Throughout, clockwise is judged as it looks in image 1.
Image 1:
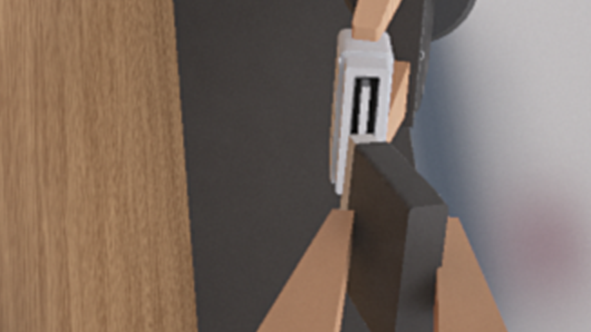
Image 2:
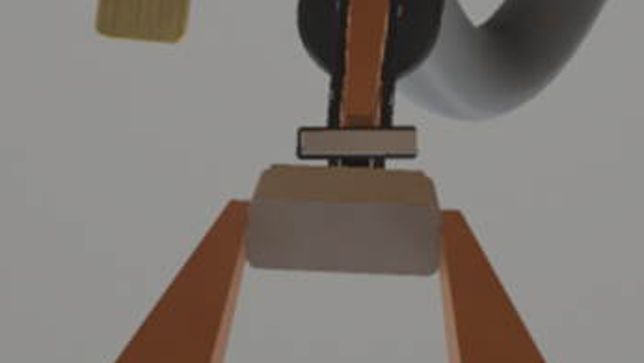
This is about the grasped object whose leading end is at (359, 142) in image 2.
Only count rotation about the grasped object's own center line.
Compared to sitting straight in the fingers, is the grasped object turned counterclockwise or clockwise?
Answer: Clockwise

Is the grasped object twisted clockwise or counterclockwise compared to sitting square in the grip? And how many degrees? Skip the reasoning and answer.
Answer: Clockwise, 3°
